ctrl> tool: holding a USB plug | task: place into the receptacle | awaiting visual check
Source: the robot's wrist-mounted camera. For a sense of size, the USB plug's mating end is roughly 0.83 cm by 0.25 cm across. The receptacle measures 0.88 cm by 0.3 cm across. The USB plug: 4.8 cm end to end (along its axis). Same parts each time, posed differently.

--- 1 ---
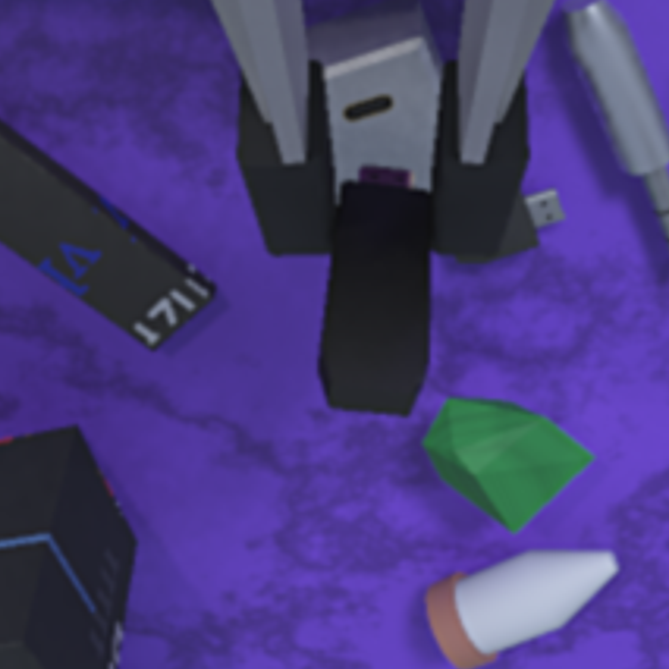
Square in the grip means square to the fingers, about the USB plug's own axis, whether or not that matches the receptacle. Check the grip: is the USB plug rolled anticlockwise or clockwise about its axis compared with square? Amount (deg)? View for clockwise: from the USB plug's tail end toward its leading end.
6.9° clockwise

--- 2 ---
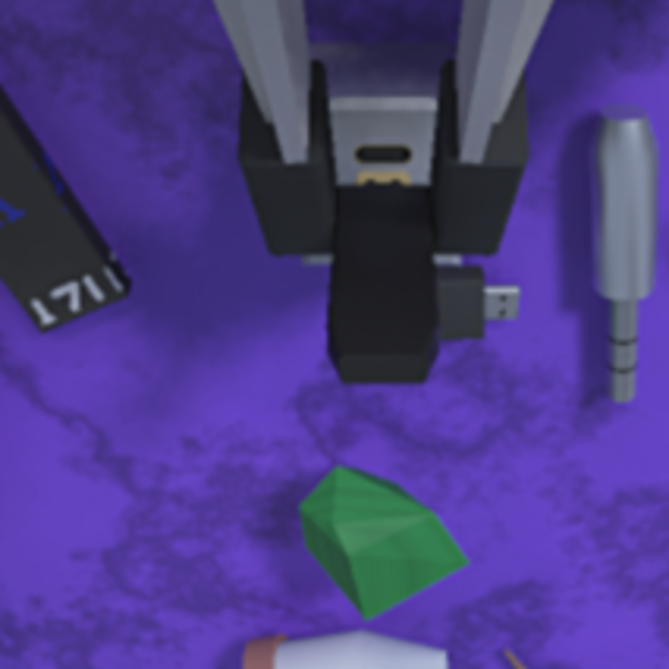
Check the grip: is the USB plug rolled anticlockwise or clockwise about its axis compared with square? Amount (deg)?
0.0°

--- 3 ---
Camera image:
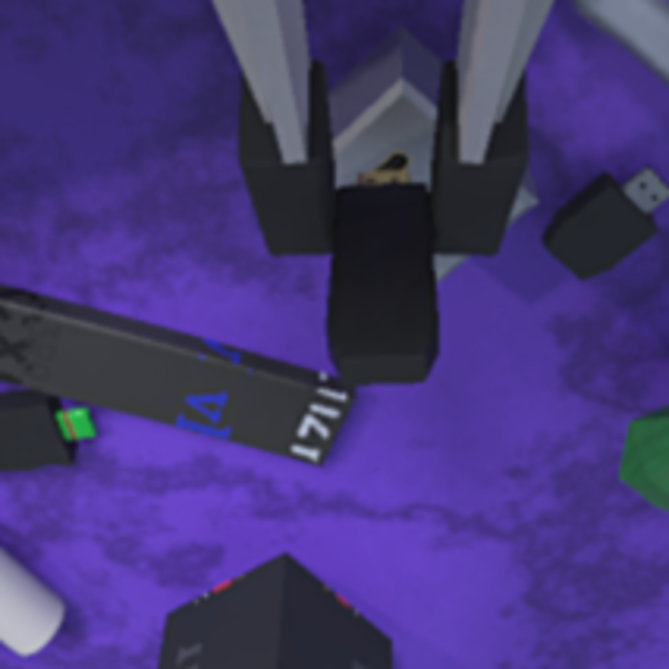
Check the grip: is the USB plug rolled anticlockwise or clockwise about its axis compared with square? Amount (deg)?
2.8° anticlockwise

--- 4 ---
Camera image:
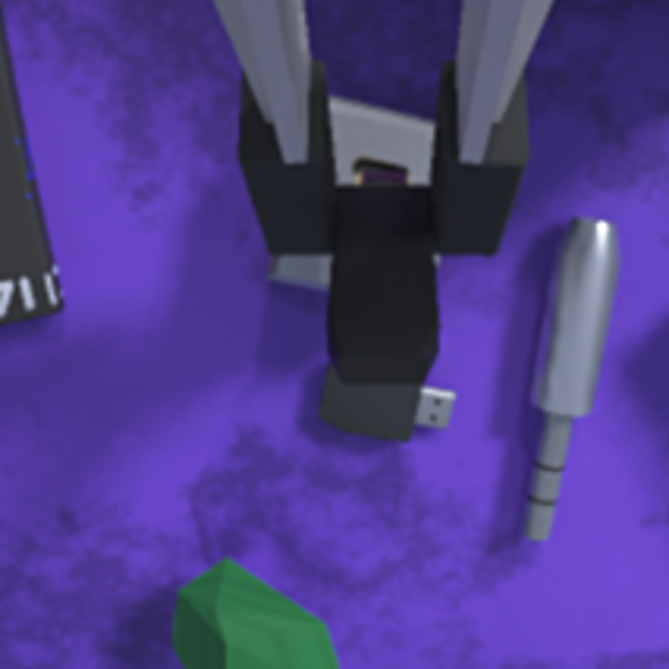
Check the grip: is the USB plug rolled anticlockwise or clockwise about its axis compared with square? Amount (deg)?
0.0°

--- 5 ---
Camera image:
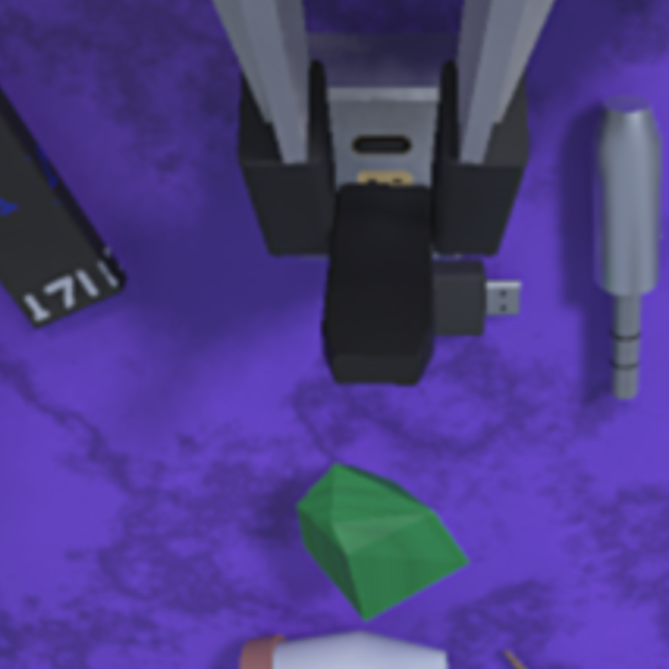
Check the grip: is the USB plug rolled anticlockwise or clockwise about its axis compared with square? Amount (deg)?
0.0°

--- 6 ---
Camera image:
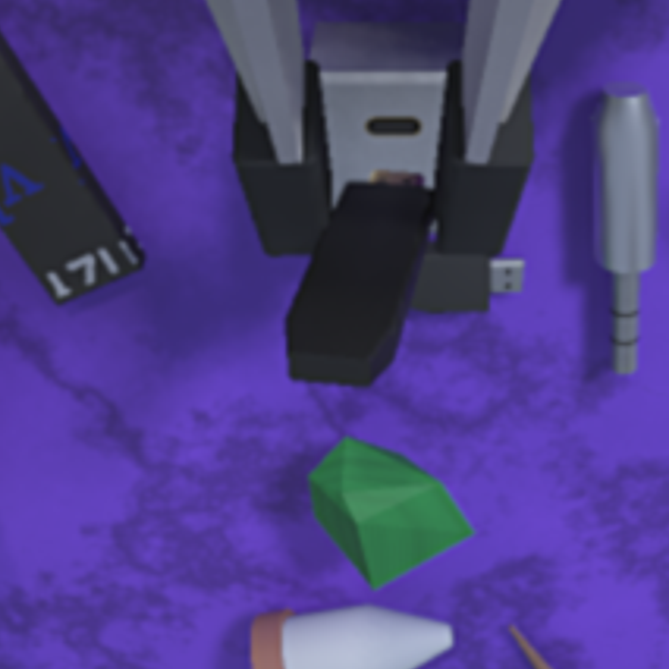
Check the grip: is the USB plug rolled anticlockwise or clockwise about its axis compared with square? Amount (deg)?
0.1° anticlockwise

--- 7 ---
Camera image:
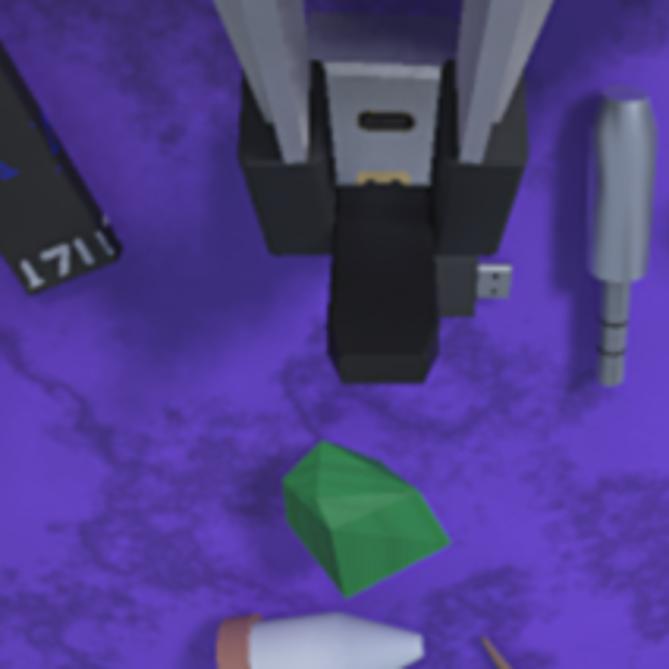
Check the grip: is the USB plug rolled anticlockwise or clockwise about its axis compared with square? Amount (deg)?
0.0°

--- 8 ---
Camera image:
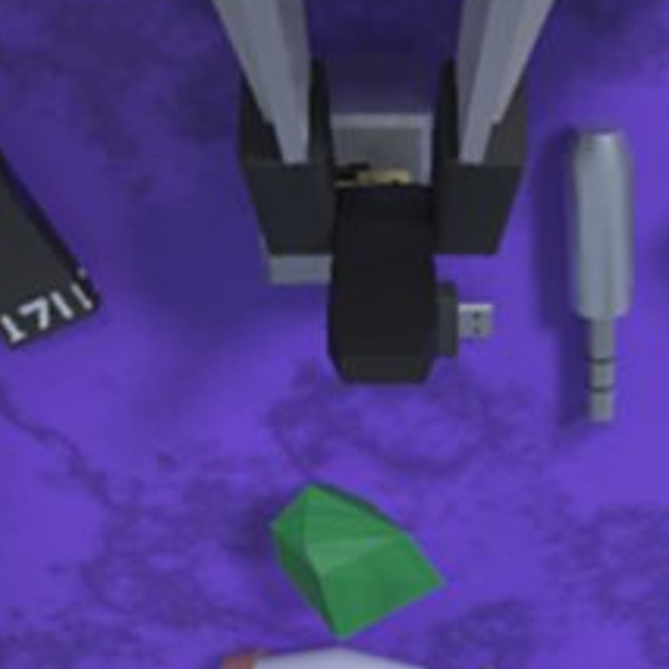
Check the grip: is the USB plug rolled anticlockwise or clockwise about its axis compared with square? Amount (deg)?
0.4° anticlockwise
